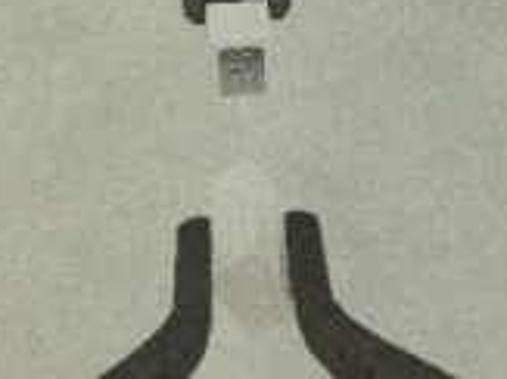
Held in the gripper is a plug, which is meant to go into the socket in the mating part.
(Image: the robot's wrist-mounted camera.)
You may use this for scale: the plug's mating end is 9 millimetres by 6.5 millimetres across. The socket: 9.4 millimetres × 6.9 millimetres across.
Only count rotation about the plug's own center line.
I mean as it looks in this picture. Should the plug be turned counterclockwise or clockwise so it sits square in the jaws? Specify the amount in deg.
clockwise, 31 deg
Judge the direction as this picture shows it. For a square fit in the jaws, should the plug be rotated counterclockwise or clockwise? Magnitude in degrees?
clockwise, 31 deg
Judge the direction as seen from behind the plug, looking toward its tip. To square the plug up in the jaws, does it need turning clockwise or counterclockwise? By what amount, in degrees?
clockwise, 31 deg
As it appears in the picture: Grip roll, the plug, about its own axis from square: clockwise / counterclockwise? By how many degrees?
counterclockwise, 31 deg
